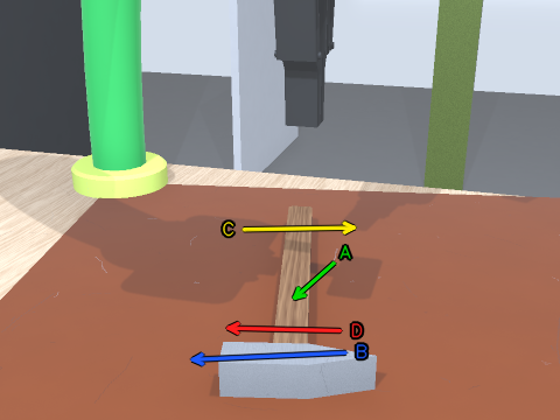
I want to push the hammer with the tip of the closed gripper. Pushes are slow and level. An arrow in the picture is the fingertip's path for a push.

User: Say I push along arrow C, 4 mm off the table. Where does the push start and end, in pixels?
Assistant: From (244, 229) to (353, 227)

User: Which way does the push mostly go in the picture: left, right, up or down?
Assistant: right

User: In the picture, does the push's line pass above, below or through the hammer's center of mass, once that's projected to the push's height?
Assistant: Above it

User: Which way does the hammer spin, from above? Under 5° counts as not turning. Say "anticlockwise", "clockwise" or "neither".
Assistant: clockwise
